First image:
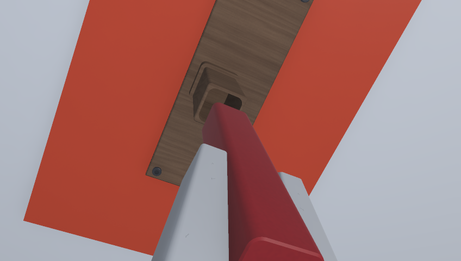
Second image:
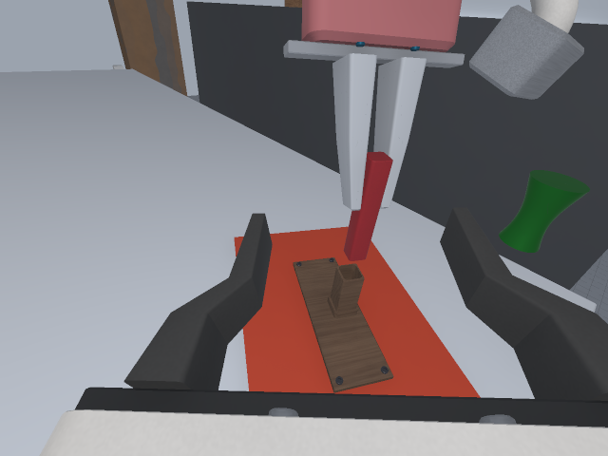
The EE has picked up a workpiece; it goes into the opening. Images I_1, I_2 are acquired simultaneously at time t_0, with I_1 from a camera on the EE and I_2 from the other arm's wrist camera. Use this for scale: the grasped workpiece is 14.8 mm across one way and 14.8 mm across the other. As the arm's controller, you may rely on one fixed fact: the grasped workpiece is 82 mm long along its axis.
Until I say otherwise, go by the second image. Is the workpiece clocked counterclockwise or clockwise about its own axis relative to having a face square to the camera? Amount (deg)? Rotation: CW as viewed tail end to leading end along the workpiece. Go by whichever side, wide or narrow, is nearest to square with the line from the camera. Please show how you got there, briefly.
Across its leading end, its midline runs from (346, 255) to (362, 253)
Square to the camera, that would run from (345, 252) to (363, 256)
So it's rolled about 31° counterclockwise
Answer: 31° counterclockwise
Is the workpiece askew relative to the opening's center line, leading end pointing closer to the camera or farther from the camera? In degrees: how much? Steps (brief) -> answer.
If it were straight, the workpiece would be seen about 50° from end-on
It's seen about 50° from end-on
Its tail end leans 50 - 50 = 0°
Answer: 0°
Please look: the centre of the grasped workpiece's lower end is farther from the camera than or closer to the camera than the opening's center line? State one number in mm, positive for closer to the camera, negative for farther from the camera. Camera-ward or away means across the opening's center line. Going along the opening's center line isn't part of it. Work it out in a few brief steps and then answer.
The second image: leading end at (354, 254), opening at (350, 272)
The first image: leading end at (224, 123), opening at (220, 109)
Let g be the gap along the axis, d the offset away from the second image's camera, and s the offset to the right in the second image
s ≈ 0.1 mm
In the second image it looks 14.2 mm out along the axis: 0.73 g + 0.68 d = 14.2
In the first image it looks -0.1 mm across the axis (right is positive): -0.94 d - 0.34 s = -0.1
Solving: g = 19.4 mm, d = 0.1 mm
Answer: -0.1
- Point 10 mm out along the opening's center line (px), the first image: (222, 116)
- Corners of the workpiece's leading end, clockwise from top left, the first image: (215, 101), (247, 114), (233, 145), (201, 133)
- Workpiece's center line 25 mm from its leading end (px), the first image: (232, 149)
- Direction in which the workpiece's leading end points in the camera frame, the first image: [-0.12, -0.35, 0.93]
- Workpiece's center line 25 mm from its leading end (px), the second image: (360, 229)
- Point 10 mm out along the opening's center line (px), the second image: (352, 263)
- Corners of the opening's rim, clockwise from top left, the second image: (337, 266), (355, 264), (363, 277), (344, 280)
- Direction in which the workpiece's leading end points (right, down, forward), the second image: [-0.08, 0.80, 0.59]
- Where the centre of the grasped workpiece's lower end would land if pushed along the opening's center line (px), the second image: (350, 271)
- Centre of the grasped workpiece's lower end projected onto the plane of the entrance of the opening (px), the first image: (220, 109)
